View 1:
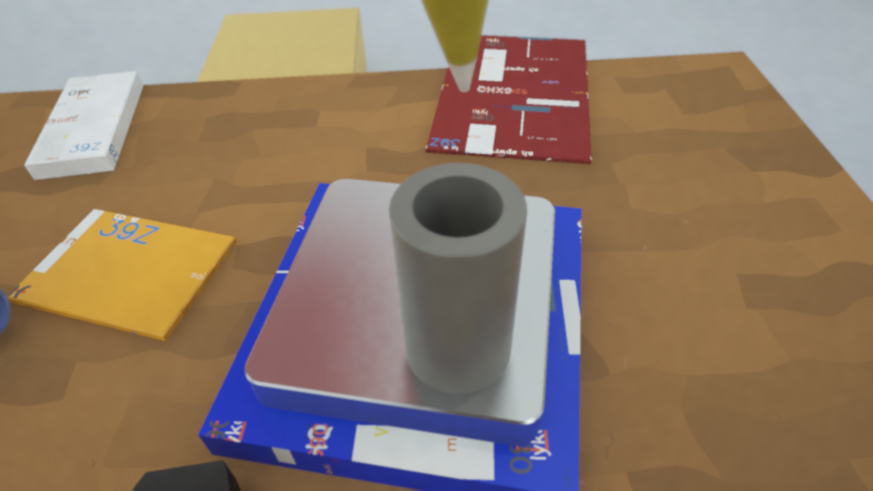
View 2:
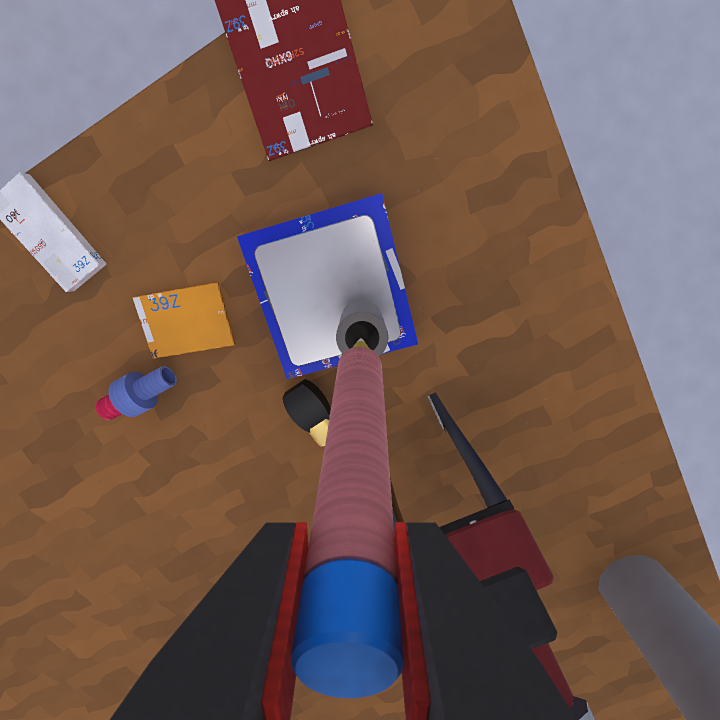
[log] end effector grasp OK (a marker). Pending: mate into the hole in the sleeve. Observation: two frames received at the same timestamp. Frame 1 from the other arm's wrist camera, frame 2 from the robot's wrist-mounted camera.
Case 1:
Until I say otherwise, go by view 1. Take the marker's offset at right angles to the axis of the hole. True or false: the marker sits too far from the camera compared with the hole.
True
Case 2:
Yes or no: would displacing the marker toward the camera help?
Yes
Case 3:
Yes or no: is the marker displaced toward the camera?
No
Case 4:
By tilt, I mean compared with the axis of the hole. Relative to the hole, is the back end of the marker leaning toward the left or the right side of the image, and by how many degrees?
Toward the left side, 5 degrees
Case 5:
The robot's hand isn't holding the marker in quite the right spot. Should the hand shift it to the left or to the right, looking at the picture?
It should shift it to the left.
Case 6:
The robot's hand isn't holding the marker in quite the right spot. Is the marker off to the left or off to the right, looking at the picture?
It's off to the right.
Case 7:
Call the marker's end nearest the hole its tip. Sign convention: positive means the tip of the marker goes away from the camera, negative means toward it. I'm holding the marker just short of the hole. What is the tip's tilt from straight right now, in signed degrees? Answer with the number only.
8
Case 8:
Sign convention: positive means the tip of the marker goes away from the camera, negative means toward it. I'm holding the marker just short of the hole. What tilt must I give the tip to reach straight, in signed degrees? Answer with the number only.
-8
